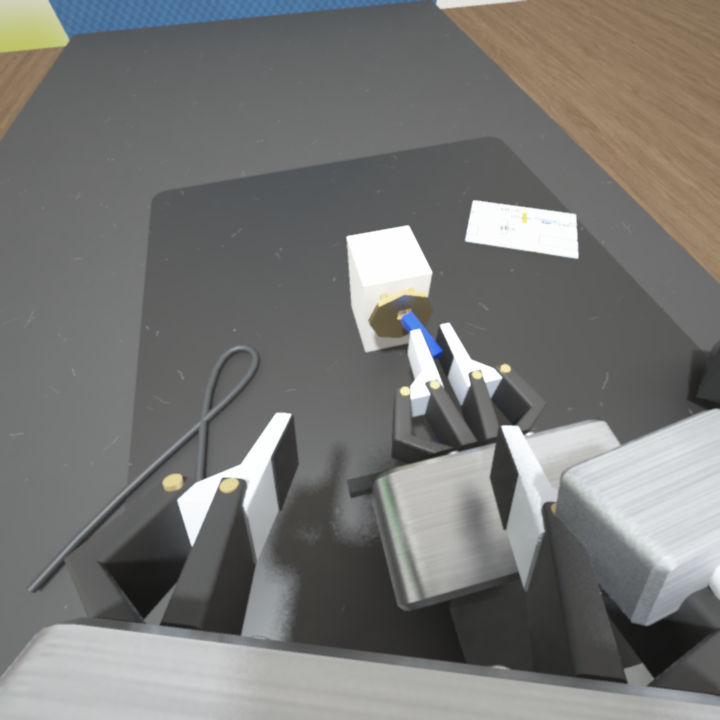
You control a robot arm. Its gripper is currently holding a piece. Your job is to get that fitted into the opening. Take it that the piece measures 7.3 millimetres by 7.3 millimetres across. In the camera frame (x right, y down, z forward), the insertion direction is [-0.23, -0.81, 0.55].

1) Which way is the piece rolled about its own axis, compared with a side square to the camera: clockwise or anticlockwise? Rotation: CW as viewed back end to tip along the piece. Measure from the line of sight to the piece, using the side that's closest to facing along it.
Clockwise

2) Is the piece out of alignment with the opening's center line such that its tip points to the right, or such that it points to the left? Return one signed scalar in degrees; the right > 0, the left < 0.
-14

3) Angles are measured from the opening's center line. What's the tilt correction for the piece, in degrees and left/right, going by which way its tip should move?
14° right

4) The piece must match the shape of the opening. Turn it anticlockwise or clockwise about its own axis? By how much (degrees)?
Can't tell exactly from this view: probably between 28 degrees clockwise and 5 degrees anticlockwise. I'd look again from closer, or from another side.

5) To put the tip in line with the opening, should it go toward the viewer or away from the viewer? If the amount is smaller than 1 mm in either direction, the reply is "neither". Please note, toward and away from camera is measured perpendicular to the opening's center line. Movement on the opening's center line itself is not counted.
Away

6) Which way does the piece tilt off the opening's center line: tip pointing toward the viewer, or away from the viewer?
Toward
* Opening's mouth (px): [404, 314]
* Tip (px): [406, 317]
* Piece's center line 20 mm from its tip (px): [425, 341]
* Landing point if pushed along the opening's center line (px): [404, 311]
